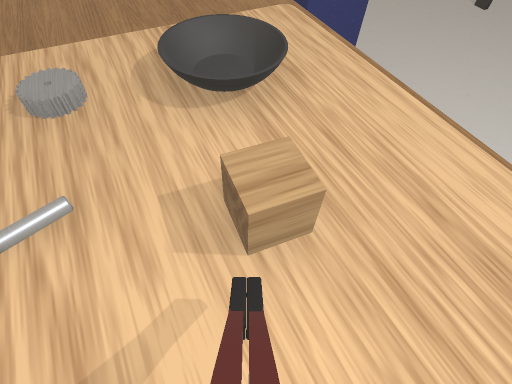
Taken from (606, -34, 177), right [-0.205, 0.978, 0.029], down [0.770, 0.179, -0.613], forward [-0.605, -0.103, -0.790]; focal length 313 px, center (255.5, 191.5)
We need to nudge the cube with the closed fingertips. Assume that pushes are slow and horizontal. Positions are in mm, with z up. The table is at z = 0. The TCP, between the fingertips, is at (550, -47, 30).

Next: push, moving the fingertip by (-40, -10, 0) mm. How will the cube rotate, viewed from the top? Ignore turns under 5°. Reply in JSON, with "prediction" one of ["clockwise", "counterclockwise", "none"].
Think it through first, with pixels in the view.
The push goes from (246, 283) to (245, 212).
In the view, it goes mostly up.
The center of mass is at (268, 195). Projected to the push's height, it's at (269, 188).
The push's line passes left of the center of mass.
Pushing up, left of the center of mass, turns it clockwise.
Answer: {"prediction": "clockwise"}
